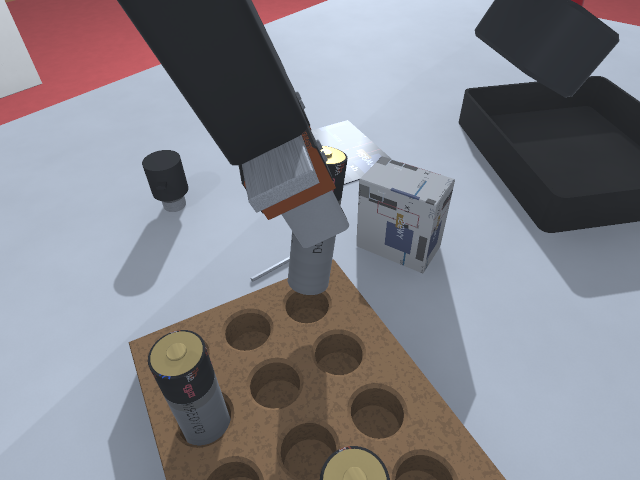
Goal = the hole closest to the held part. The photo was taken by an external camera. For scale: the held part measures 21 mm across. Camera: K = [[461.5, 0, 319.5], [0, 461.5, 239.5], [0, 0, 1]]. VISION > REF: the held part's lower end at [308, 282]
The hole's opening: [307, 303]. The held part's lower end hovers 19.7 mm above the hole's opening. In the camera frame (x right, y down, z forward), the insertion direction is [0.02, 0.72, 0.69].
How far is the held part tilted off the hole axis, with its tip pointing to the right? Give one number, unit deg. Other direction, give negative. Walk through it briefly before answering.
Tip at [308, 282]
50 mm back along its center line: [318, 195]
If it were straight, that would be at [303, 206]
The difference has a component of 15.9 px to the right
At about 2.25 px/mm, that's 15.9 / 2.25 = 7.1 mm
Its tail end leans asin(7.1 / 50) = 8° that way, so its tip points to the left
So: -8

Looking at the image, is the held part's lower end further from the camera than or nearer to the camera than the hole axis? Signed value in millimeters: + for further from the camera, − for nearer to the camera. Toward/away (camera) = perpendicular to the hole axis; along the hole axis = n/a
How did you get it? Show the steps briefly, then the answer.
Tip at [308, 282], hole at [307, 303]
Gap along the axis ≈ 19.7 mm
Pushed straight in, it lands at [309, 306]
Its miss has a component of 2.8 px nearer to the camera
Scale that way ≈ 1.46 px/mm
Offset = 2.8 / 1.46 = 1.9 mm
So: -1.9

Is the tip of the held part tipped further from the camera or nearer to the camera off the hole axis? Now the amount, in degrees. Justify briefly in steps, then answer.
Tip at [308, 282]
50 mm back along its center line: [318, 195]
If it were straight, that would be at [303, 206]
The difference has a component of 12.0 px further from the camera
At about 1.41 px/mm, that's 12.0 / 1.41 = 8.5 mm
Its tail end leans asin(8.5 / 50) = 10° that way, so its tip points nearer to the camera
So: Nearer, 10°

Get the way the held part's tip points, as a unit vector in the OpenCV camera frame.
[-0.11, 0.83, 0.55]

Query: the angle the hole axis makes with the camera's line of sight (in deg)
39°
